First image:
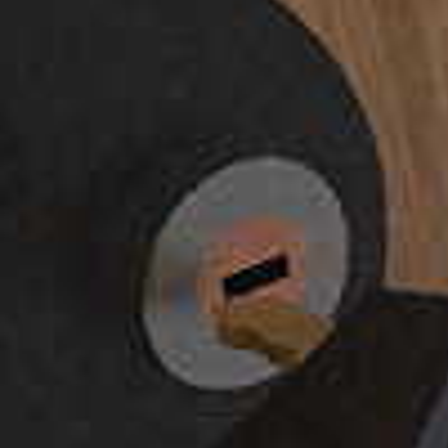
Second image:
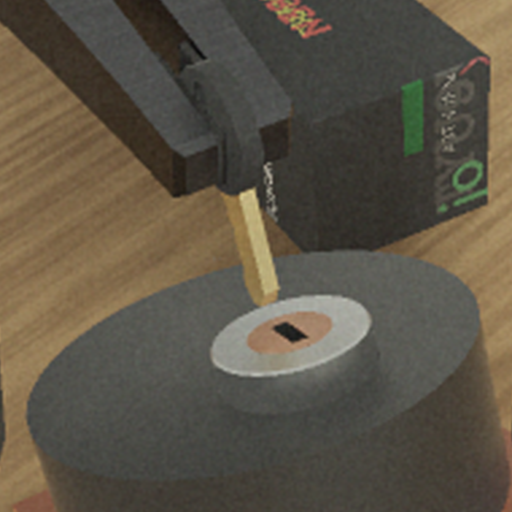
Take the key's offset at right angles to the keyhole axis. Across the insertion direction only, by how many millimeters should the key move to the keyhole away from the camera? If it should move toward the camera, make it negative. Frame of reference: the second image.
-6.2 mm

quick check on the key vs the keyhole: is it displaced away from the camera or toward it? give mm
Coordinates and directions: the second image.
away from the camera, 6.2 mm

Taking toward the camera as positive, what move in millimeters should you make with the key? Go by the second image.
6.2 mm

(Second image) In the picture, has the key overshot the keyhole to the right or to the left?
It has overshot to the left.

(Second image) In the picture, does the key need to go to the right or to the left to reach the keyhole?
It needs to go to the right.

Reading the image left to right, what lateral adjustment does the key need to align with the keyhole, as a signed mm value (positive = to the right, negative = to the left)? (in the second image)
+2.6 mm
